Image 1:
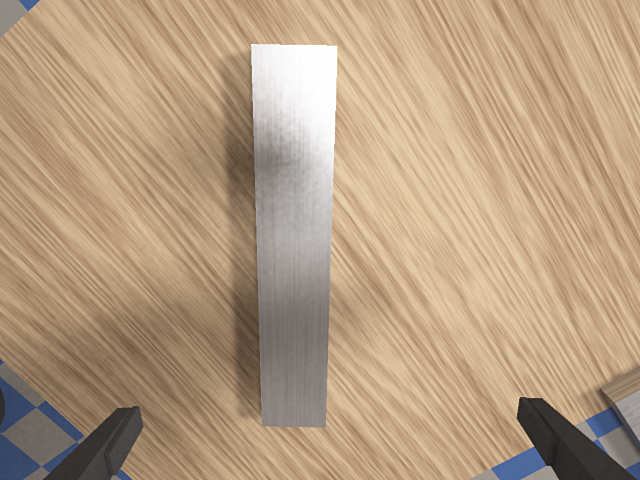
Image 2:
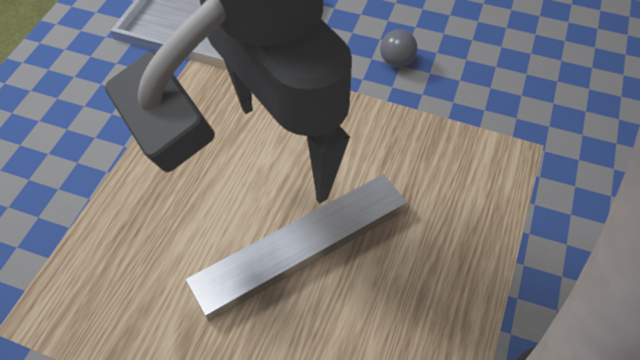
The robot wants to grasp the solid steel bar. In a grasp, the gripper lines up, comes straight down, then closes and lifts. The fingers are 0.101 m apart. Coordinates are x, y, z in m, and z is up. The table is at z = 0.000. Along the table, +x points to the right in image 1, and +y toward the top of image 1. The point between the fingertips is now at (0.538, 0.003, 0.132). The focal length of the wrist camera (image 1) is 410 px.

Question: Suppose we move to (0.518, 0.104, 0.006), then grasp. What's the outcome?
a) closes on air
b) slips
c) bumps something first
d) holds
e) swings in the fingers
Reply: e

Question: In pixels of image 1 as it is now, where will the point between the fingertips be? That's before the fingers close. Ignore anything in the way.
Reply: (284, 59)

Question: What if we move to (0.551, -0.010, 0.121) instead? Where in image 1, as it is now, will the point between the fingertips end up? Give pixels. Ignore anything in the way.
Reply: (368, 422)

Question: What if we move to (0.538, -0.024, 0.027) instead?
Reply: (324, 315)

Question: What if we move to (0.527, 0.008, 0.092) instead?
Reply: (296, 319)

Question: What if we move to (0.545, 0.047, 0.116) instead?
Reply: (353, 237)

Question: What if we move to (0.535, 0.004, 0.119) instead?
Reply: (318, 377)

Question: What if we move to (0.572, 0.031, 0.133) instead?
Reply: (466, 319)

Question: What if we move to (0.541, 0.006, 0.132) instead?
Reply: (338, 400)

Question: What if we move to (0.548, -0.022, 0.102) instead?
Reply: (353, 409)
